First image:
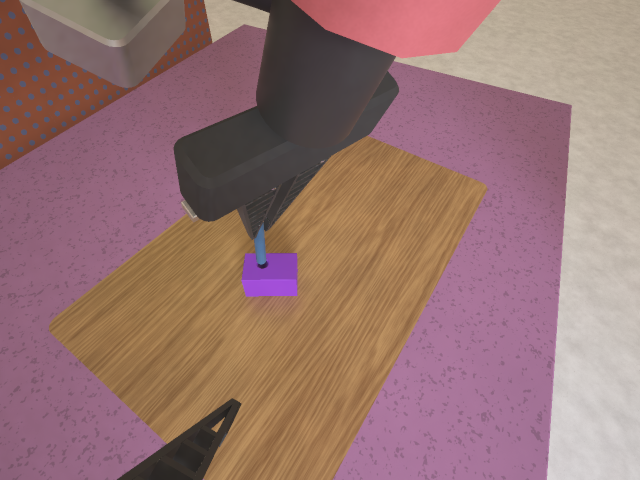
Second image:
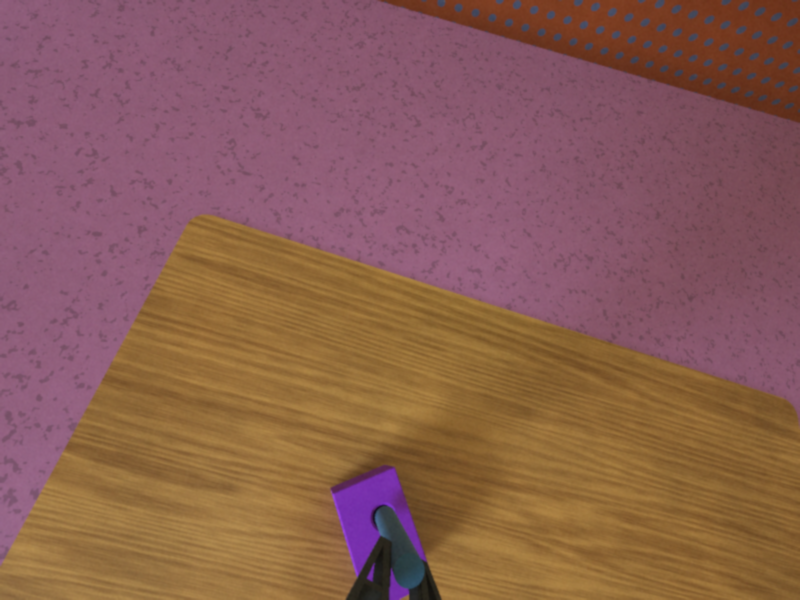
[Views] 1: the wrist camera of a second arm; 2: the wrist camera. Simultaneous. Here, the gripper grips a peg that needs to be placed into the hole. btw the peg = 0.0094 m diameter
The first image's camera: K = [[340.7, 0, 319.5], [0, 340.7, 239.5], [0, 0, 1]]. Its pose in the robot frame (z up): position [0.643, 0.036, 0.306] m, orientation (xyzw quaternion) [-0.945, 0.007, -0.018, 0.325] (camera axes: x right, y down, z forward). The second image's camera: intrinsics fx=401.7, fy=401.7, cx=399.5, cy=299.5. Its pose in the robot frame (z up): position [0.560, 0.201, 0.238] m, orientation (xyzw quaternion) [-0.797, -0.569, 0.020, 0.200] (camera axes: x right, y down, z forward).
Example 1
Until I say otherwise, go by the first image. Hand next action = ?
Swing the peg's tail end 2 degrees left and 5 degrees to the far side, pivoting on its leading end. Shift the peg 1 mm right. Then guide it straight in.
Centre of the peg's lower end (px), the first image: (261, 260)
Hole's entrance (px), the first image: (262, 263)
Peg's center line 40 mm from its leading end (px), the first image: (259, 236)
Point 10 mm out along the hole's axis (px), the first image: (261, 257)
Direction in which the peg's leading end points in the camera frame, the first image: [-0.09, 0.55, 0.83]
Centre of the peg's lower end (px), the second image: (385, 517)
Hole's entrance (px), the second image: (383, 517)
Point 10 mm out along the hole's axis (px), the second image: (387, 520)
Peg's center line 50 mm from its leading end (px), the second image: (402, 555)
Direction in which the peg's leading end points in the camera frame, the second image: [-0.15, 0.26, 0.95]
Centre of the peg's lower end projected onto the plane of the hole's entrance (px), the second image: (383, 515)
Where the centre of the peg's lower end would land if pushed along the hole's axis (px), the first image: (262, 263)
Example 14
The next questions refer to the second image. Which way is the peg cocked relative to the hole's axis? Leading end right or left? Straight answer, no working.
Right
